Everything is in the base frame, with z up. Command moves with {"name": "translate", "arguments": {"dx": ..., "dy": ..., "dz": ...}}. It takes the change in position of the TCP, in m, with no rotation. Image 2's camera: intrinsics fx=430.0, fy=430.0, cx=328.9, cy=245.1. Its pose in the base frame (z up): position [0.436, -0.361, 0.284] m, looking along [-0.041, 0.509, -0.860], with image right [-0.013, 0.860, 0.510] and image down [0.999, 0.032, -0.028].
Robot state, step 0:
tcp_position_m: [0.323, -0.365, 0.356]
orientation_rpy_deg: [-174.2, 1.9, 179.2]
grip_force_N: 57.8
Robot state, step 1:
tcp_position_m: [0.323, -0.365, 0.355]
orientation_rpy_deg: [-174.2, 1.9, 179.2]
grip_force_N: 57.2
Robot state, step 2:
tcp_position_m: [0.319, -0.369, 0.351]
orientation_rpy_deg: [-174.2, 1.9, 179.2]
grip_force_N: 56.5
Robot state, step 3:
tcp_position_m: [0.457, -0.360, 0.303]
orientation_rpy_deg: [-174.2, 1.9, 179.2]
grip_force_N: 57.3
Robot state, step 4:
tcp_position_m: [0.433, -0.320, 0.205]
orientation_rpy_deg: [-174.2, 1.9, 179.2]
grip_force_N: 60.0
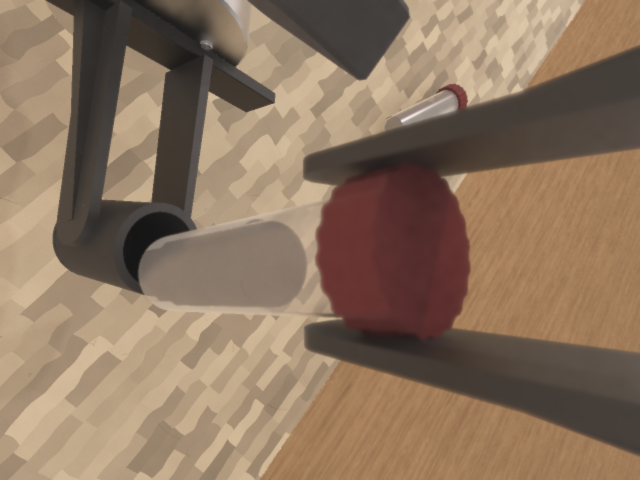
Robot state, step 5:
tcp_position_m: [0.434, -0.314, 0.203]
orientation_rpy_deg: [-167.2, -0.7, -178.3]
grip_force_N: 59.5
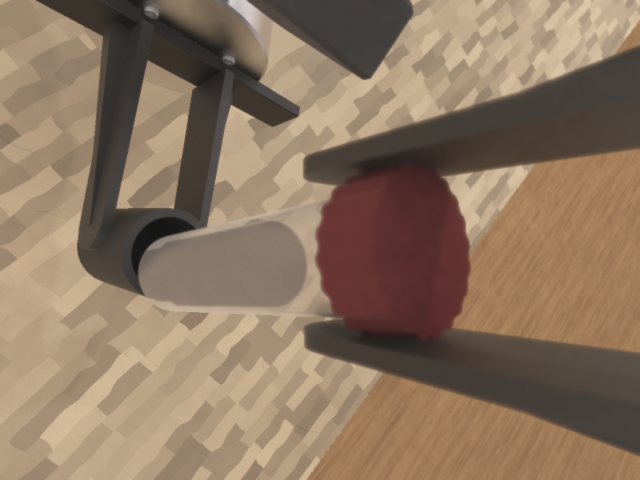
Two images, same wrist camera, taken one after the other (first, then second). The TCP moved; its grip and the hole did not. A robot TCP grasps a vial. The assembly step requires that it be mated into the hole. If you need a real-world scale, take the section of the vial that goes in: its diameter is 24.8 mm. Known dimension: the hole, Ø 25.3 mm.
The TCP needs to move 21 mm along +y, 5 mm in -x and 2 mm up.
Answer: {"name": "translate", "arguments": {"dx": -0.005, "dy": 0.021, "dz": 0.002}}
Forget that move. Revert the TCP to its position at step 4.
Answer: {"name": "translate", "arguments": {"dx": -0.001, "dy": -0.006, "dz": 0.002}}
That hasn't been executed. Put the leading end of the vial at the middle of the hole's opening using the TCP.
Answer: {"name": "translate", "arguments": {"dx": -0.006, "dy": -0.001, "dz": -0.002}}
